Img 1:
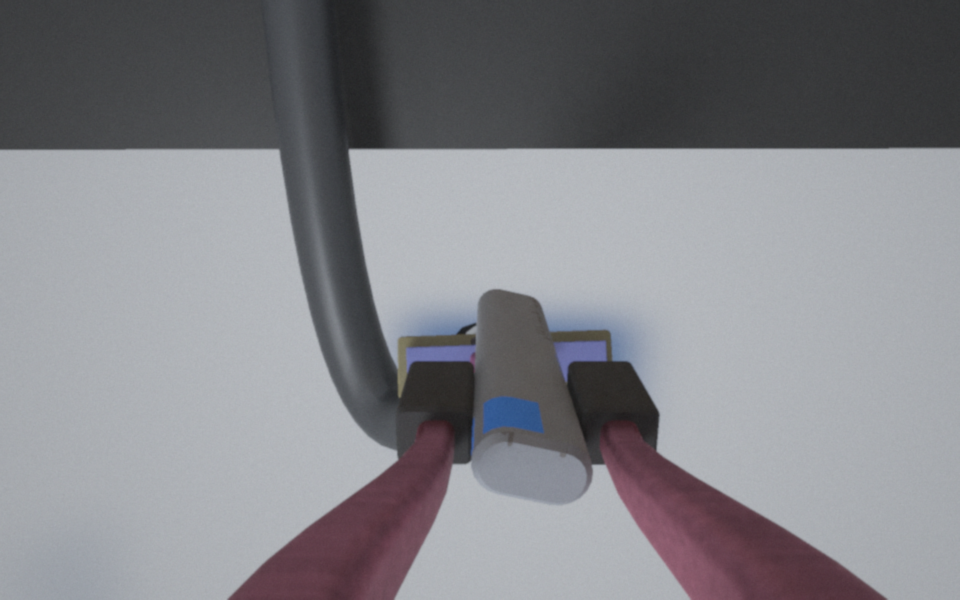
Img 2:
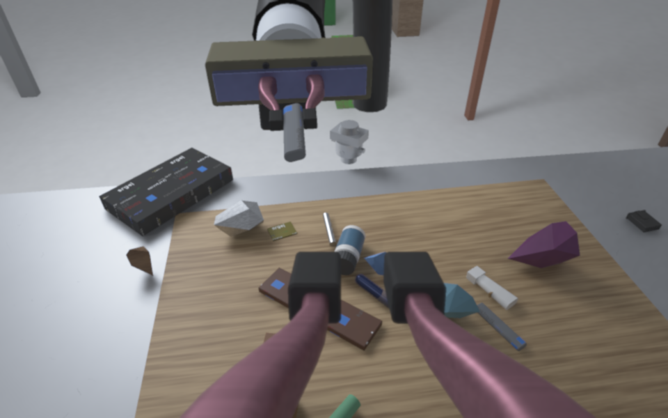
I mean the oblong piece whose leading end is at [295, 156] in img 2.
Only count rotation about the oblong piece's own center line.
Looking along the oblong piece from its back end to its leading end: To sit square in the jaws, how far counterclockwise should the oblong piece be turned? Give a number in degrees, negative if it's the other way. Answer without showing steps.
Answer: 12.9
